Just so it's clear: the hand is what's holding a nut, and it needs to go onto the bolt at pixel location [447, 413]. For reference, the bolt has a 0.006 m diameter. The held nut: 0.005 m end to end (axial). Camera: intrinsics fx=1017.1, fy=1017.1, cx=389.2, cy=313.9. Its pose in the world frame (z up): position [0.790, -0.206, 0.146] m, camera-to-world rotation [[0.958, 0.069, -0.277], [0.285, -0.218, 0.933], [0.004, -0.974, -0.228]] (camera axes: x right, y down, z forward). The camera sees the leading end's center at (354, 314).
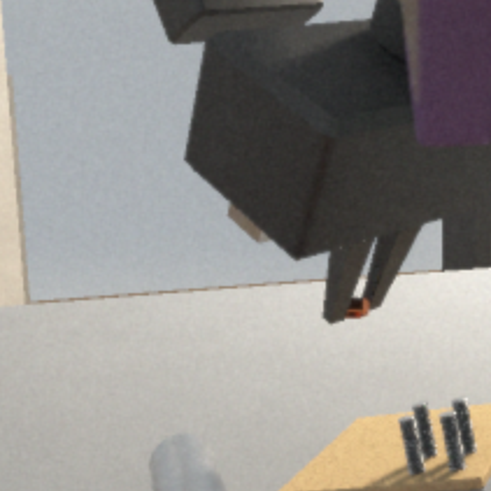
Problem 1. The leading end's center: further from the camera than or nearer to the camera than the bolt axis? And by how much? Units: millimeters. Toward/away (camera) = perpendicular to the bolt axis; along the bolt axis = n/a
Hard to tell from this view: somewhere between 27 mm further and 39 mm further. A closer look or another angle would help.
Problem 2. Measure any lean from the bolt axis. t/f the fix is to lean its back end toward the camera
true
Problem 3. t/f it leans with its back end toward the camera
false
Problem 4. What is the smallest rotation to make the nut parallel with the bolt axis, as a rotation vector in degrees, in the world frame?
[28, -1, 6]
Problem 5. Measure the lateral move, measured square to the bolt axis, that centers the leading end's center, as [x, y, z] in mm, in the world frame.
[33.9, -25.3, 7.5]
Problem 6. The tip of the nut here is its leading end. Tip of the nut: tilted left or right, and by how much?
Left by 10°
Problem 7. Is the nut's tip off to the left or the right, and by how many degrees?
The left, 10°
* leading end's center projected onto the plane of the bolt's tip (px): (372, 402)
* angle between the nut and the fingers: 56°
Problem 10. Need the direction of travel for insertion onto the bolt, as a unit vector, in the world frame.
[0.21, -0.01, -0.98]
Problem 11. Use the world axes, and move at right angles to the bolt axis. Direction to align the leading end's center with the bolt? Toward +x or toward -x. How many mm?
+x, 34 mm
